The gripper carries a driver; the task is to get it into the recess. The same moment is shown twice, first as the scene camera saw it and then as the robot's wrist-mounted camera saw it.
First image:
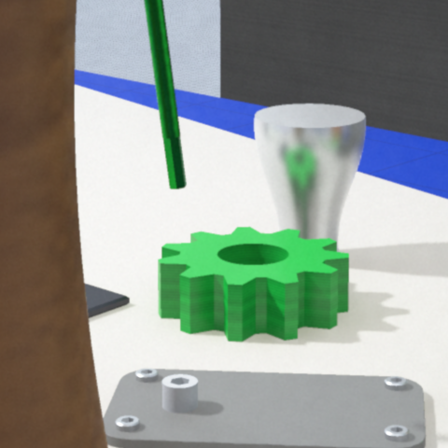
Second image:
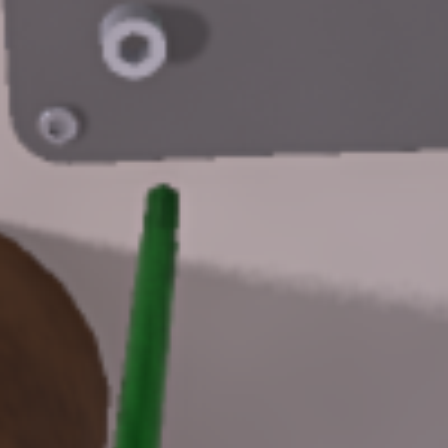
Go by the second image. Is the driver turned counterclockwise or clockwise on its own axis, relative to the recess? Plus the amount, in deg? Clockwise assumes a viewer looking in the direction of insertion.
Can't tell exactly from this view: somewhere between 28° clockwise and 6° counterclockwise. I'd look again from closer, or from another side.
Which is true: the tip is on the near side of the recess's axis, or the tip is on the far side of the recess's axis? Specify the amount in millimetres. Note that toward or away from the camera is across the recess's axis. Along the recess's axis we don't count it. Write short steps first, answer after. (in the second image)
The second image: tip at (163, 199), recess at (134, 48)
The first image: tip at (178, 187), recess at (179, 381)
Let g be the gap along the axis, d the offset away from the second image's camera, and s the offset to the right in the second image
s ≈ 0.1 mm
In the second image it looks 14.3 mm out along the axis: 0.38 g + 0.93 d = 14.3
In the first image it looks 36.4 mm out along the axis: 0.93 g - 0.38 d + 0.01 s = 36.4
Solving: g = 38.9 mm, d = -0.5 mm
So: 0.5 mm to the near side
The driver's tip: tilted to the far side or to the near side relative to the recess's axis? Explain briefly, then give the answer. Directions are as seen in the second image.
Tip at (163, 199)
30 mm back along its center line: (147, 352)
If it were straight, that would be at (193, 360)
The difference has a component of 14.9 px to the near side
At about 10.6 px/mm, that's 14.9 / 10.6 = 1.4 mm
Its back end leans asin(1.4 / 30) = 3° that way, so its tip points to the far side
So: far side
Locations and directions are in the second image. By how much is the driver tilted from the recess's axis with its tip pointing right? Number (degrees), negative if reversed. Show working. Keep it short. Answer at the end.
Tip at (163, 199)
30 mm back along its center line: (147, 352)
If it were straight, that would be at (193, 360)
The difference has a component of 43.8 px left
At about 12.34 px/mm, that's 43.8 / 12.34 = 3.5 mm
Its back end leans asin(3.5 / 30) = 7° that way, so its tip points right
So: 7
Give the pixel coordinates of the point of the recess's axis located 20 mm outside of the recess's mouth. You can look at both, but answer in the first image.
(178, 284)
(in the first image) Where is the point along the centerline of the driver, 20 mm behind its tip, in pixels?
(164, 84)
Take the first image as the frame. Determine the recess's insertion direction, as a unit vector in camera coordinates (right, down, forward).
[0.00, 0.97, 0.24]
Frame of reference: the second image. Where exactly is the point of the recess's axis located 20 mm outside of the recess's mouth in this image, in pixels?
(148, 121)
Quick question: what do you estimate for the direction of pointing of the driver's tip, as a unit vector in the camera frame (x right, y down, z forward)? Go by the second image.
[0.11, -0.60, 0.79]
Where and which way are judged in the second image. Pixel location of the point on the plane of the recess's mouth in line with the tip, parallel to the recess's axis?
(134, 45)
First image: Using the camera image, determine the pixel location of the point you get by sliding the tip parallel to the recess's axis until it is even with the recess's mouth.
(180, 380)
